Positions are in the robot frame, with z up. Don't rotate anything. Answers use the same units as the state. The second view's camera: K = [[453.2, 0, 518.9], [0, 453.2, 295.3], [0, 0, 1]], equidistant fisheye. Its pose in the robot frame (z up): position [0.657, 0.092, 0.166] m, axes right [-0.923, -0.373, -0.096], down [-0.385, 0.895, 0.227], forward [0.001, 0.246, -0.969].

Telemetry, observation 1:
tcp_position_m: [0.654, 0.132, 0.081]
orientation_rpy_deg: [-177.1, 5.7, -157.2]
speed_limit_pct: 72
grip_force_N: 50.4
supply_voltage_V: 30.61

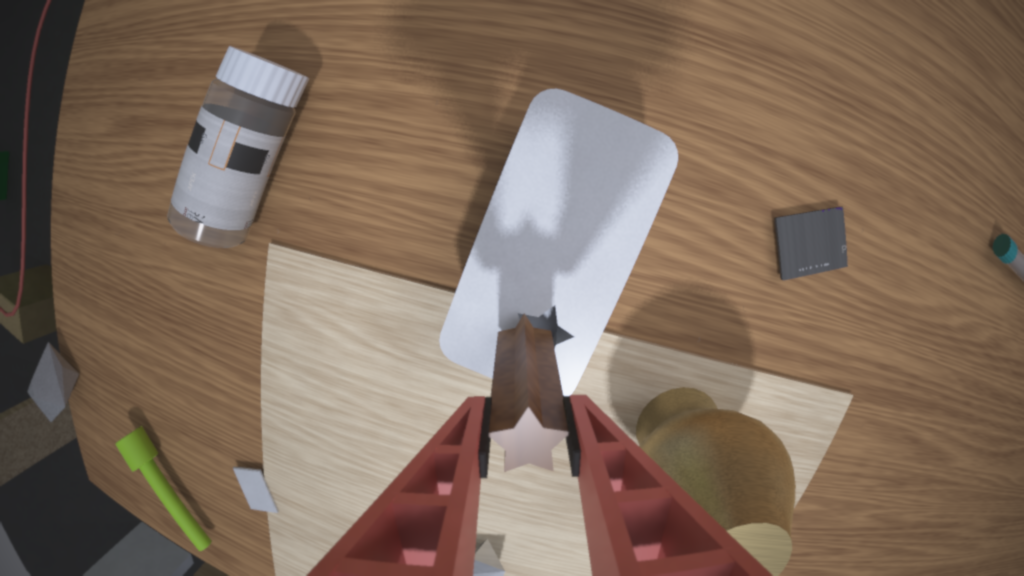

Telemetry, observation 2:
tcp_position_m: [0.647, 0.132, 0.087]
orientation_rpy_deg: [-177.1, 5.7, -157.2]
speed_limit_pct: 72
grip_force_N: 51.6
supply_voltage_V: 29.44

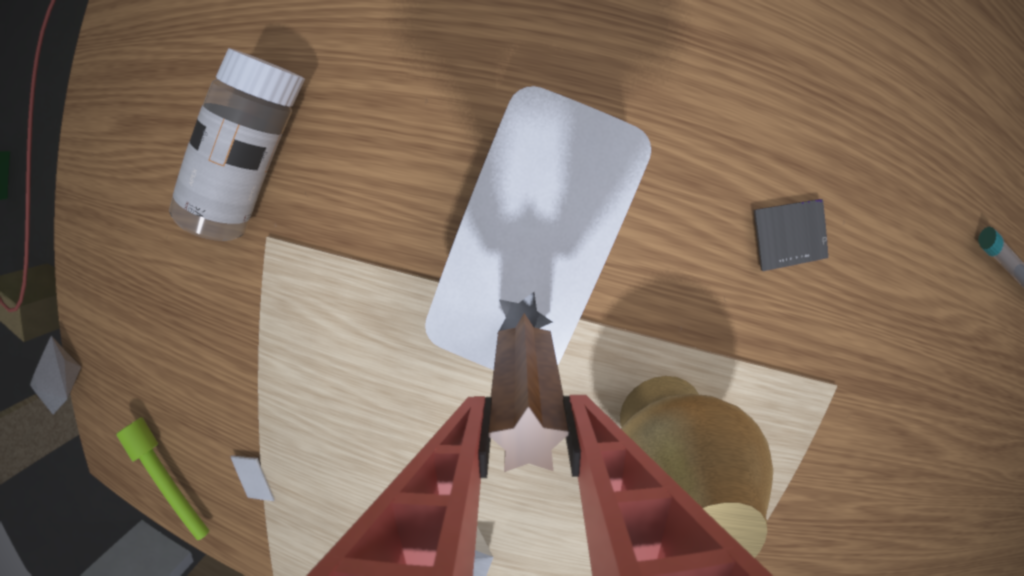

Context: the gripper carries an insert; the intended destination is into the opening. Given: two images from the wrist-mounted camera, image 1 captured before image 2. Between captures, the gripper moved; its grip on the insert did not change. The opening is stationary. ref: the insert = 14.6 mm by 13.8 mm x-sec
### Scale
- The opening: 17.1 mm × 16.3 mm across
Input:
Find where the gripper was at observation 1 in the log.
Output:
[0.654, 0.132, 0.081]

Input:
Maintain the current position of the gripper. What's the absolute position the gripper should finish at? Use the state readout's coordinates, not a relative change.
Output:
[0.647, 0.132, 0.087]
